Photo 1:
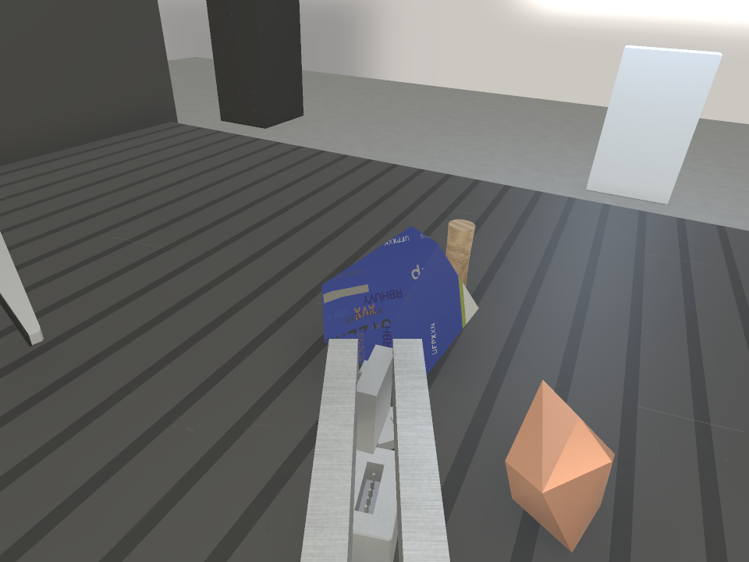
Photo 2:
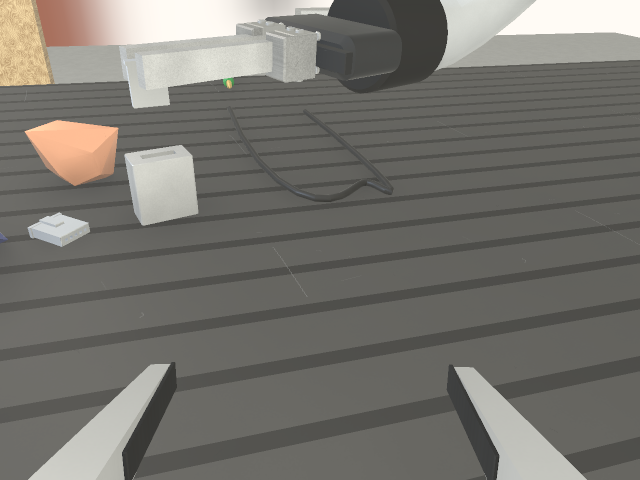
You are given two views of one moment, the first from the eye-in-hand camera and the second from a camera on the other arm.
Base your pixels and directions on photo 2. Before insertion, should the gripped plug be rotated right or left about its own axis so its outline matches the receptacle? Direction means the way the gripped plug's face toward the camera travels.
Right
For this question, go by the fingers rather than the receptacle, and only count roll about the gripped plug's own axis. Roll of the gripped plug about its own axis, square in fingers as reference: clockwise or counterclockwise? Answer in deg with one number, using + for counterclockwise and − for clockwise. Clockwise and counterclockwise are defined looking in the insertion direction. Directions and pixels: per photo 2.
-16
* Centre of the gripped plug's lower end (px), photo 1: (373, 428)
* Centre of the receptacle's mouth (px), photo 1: (370, 486)
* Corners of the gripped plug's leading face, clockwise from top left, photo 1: (372, 404), (390, 409), (373, 455), (354, 450)
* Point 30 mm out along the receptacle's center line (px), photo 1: (373, 420)
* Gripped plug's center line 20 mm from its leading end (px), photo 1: (375, 376)
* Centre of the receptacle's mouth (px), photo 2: (158, 154)
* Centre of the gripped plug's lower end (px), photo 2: (151, 105)
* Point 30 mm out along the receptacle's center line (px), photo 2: (150, 98)
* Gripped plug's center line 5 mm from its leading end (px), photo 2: (149, 95)
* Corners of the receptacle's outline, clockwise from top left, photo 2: (139, 155), (173, 150), (176, 153), (142, 159)
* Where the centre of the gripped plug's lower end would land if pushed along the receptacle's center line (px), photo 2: (158, 154)
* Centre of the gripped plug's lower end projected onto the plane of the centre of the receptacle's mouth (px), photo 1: (370, 486)
